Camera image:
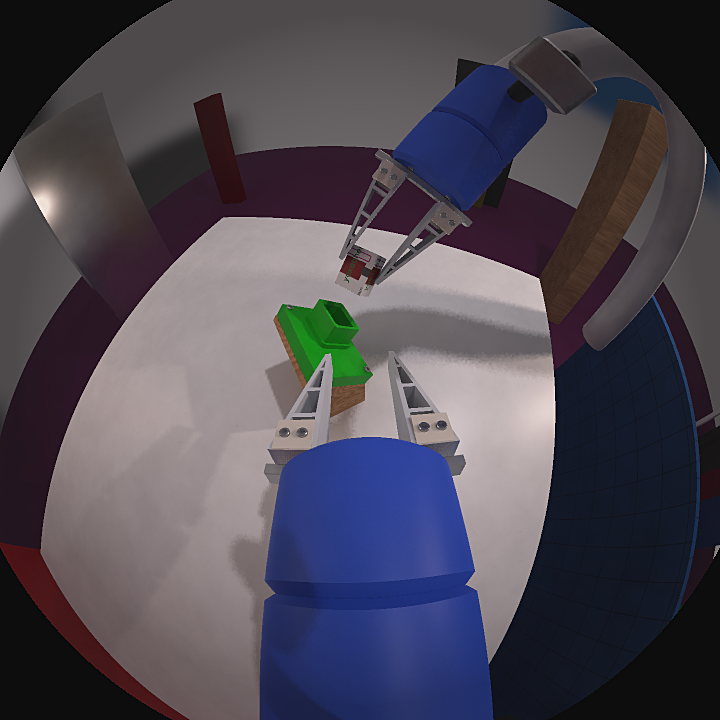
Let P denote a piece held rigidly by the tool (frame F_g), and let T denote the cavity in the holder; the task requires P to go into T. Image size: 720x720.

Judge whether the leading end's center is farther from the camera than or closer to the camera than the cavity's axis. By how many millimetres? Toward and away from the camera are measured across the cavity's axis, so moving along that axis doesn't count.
3.6 mm farther
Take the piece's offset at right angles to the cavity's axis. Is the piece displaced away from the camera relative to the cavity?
Yes
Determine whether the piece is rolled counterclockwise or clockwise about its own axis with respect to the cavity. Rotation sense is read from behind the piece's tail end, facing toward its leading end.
counterclockwise
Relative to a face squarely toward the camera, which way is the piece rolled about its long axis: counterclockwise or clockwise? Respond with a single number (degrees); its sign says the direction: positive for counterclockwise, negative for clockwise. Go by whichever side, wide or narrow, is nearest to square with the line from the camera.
-26
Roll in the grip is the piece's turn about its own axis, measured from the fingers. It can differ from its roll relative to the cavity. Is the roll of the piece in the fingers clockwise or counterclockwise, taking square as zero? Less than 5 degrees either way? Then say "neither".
clockwise
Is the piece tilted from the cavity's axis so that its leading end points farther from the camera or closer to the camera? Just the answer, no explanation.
closer
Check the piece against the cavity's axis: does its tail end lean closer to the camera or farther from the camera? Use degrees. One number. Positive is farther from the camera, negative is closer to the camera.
10
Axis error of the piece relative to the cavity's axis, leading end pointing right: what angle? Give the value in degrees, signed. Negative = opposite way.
11
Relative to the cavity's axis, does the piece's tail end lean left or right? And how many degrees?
11 degrees left
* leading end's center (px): [351, 289]
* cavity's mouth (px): [339, 313]
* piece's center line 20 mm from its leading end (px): [361, 268]
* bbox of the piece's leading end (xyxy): [334, 282, 369, 296]
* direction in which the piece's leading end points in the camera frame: [-0.41, 0.83, 0.38]
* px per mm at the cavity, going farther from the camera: 0.5
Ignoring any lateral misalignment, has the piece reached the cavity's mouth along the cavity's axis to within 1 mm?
no
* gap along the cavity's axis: 23.9 mm
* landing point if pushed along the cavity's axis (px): [337, 310]
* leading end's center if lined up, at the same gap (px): [354, 293]
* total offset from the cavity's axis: 5.0 mm
